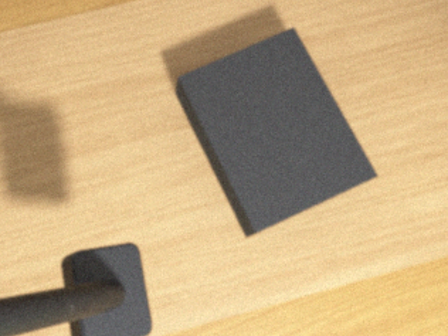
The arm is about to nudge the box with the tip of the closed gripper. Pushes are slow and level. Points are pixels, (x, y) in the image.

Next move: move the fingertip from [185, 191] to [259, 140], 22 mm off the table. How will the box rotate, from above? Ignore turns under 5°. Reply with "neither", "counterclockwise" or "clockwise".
neither
